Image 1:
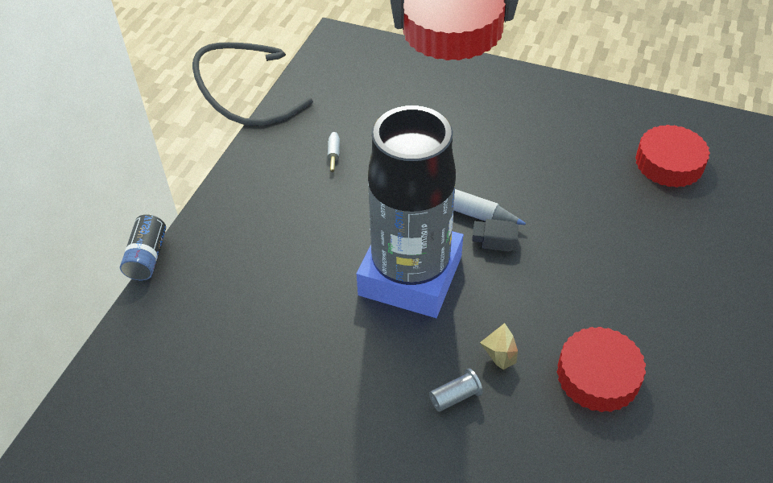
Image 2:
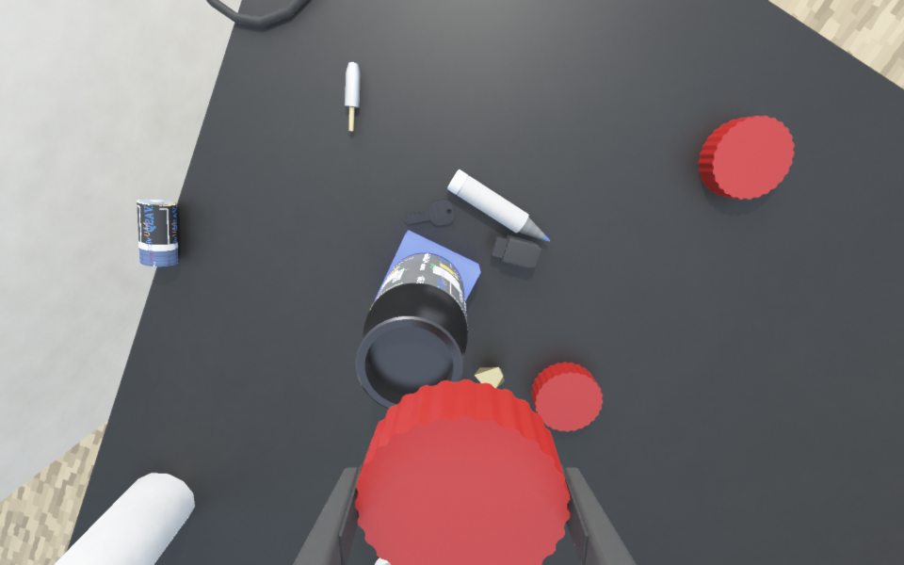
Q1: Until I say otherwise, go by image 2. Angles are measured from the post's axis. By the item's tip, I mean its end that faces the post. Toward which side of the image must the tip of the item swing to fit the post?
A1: Left
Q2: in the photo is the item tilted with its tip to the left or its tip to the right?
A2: right
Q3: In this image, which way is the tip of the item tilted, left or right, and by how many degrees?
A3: Right, 2 degrees
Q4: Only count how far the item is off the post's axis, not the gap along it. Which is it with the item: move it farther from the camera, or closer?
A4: Move it farther from the camera, 8.0 mm.
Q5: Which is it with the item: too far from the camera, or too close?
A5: Too close to the camera, 8.0 mm.
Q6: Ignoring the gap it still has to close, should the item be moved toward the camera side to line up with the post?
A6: No
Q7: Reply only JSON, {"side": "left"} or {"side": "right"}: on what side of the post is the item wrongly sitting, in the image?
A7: {"side": "right"}
